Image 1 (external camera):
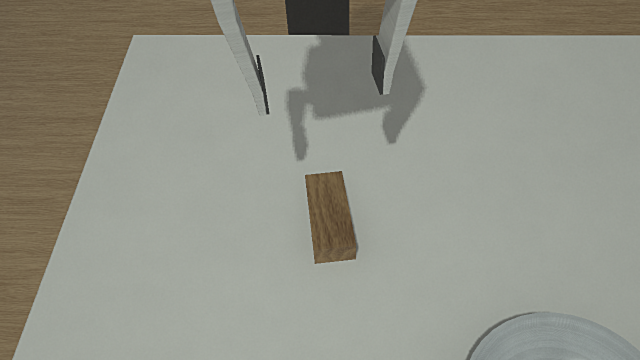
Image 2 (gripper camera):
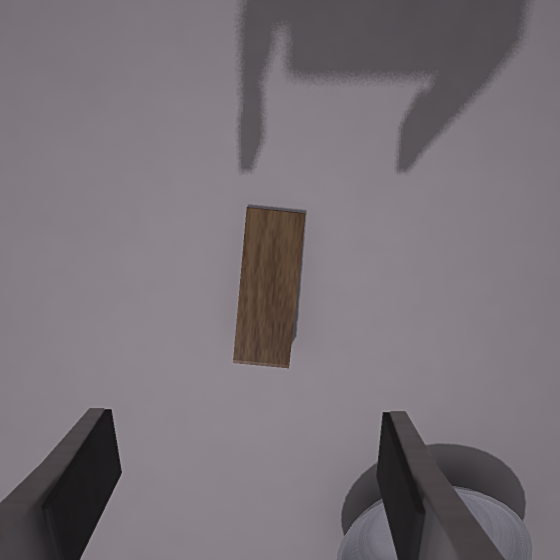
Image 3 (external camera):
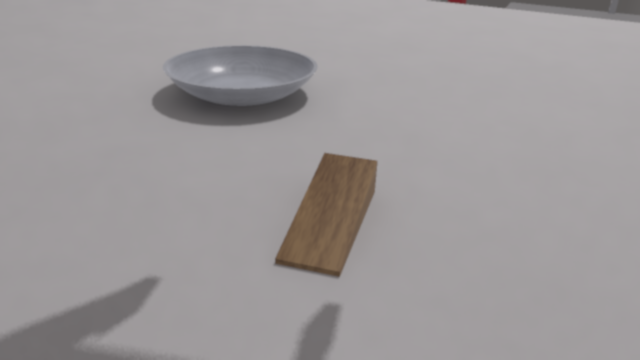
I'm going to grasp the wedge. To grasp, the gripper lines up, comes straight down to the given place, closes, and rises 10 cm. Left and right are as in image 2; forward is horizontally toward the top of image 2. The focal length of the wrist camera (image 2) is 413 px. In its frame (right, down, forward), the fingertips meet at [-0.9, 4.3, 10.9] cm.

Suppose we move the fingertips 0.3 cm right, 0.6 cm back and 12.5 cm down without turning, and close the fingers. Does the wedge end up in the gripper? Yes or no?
Yes

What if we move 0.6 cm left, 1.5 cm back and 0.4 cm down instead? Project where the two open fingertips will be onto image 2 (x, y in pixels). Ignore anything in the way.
[109, 474] and [350, 477]

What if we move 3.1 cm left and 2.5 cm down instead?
[50, 386] and [264, 388]
